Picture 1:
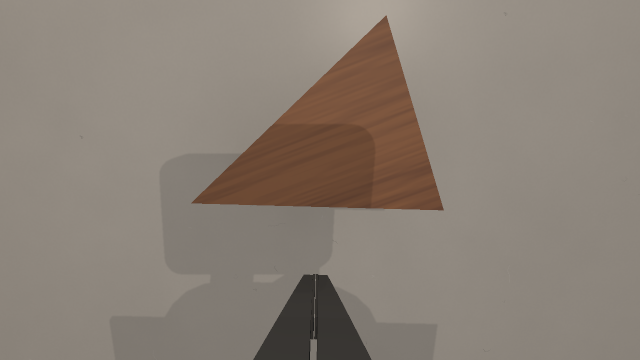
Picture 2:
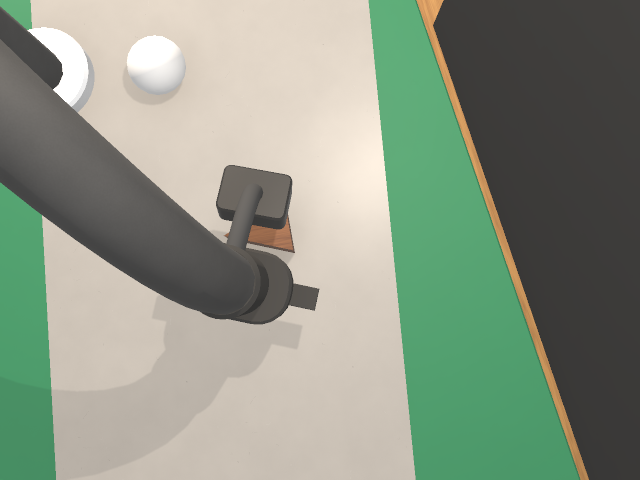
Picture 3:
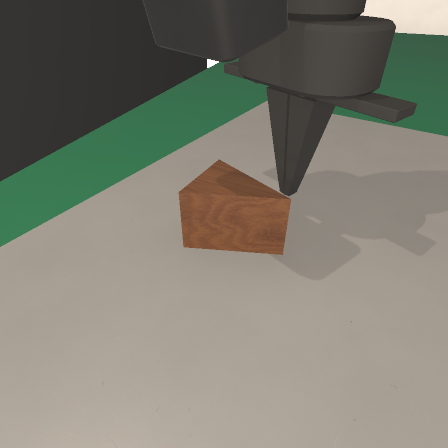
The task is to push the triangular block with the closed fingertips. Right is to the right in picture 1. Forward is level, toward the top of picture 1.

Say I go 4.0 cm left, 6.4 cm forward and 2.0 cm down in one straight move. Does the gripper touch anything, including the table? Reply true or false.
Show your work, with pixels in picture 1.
Path of the gripper's tip: (315, 283) to (209, 104)
Height above the table: 1.6 cm to -0.4 cm
After 3.7 cm, a finger hits the triangular block at (193, 202).
Answer: true
